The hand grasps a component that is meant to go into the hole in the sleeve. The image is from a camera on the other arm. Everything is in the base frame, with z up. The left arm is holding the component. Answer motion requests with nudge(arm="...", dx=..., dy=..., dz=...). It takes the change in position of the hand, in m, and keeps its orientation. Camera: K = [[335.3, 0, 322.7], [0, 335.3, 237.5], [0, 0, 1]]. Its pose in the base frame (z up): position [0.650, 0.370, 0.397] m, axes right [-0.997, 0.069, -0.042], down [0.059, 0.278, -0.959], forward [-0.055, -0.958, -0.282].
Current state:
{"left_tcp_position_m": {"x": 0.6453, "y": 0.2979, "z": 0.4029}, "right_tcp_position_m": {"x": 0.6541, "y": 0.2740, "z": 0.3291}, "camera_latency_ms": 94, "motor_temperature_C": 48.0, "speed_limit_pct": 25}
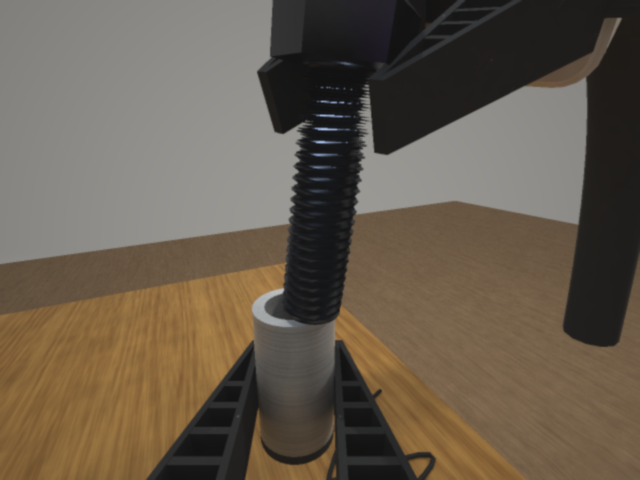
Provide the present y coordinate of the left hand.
0.2979
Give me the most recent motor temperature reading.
48.0 C
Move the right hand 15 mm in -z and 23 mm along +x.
nudge(arm="right", dx=0.0230, dy=0.0000, dz=-0.0150)
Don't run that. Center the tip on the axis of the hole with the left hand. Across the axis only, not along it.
nudge(arm="left", dx=0.0047, dy=-0.0051, dz=0.0002)
